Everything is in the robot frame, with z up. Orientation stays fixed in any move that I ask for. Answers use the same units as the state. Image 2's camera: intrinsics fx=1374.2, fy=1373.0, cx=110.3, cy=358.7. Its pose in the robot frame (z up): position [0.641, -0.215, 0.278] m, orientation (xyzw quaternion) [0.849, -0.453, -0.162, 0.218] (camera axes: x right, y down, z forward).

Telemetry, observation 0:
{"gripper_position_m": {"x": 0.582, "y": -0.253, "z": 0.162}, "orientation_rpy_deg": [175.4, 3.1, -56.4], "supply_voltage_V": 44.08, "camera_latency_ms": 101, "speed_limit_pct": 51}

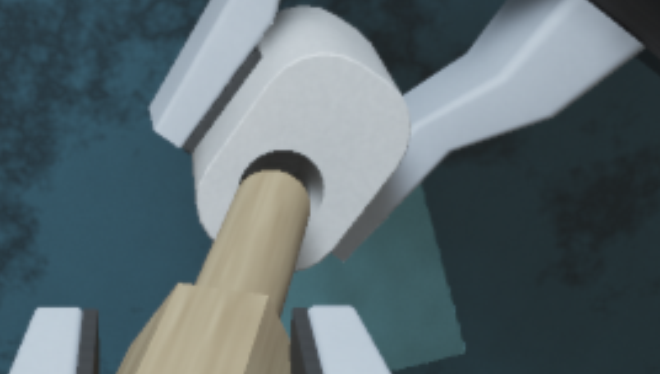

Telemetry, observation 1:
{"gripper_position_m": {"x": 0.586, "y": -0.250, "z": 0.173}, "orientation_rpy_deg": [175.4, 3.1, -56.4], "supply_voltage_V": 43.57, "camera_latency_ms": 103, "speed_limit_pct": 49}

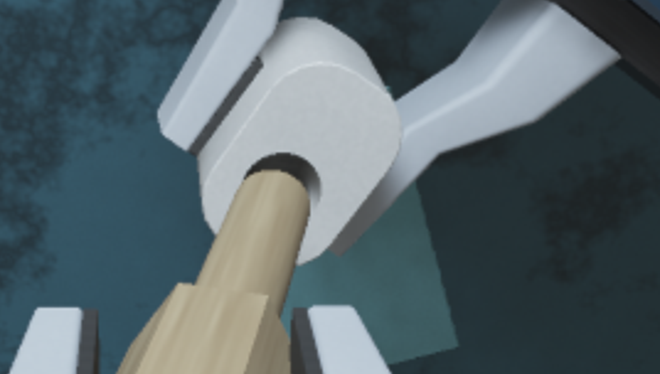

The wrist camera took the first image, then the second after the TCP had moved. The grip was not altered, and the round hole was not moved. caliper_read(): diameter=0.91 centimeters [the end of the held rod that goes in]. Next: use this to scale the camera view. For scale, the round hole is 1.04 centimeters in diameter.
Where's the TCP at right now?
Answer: {"x": 0.586, "y": -0.250, "z": 0.173}
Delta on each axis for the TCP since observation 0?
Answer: {"x": 0.004, "y": 0.003, "z": 0.011}
